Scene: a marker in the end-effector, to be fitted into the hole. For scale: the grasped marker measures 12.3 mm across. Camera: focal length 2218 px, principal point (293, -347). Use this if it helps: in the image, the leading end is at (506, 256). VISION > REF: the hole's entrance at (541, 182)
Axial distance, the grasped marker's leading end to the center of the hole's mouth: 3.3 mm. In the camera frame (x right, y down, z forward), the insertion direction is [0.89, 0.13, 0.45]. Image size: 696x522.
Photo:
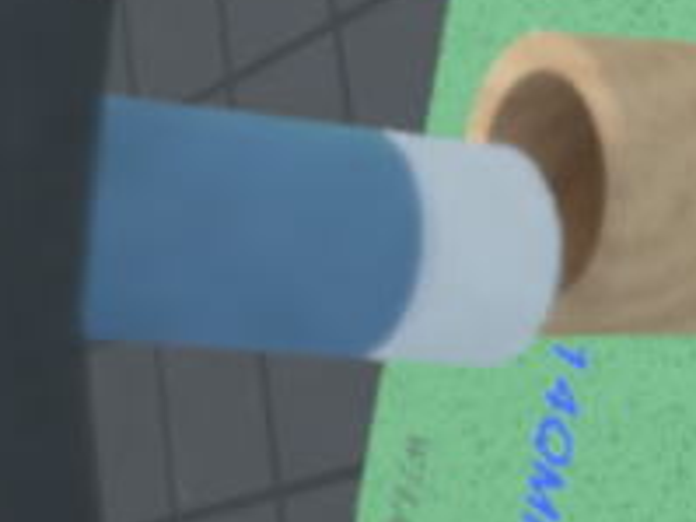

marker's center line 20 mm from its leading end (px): (203, 226)
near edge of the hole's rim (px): (606, 181)
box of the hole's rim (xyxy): [481, 68, 606, 298]
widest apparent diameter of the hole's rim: 231 px
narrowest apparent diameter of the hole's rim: 125 px
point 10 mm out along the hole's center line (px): (395, 178)
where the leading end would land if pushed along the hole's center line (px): (553, 256)
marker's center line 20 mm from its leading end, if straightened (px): (192, 253)
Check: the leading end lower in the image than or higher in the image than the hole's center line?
lower
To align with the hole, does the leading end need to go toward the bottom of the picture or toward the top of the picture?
up
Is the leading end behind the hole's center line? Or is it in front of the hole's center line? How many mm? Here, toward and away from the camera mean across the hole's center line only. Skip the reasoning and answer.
in front, 1.2 mm
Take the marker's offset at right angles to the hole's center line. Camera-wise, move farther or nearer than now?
Farther
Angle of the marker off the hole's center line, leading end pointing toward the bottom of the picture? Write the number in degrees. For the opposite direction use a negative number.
4
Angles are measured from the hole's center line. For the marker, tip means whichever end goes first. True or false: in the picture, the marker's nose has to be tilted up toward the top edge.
True
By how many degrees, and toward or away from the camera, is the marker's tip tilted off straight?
3 degrees, away from the camera.
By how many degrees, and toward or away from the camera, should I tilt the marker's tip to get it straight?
3 degrees, toward the camera.
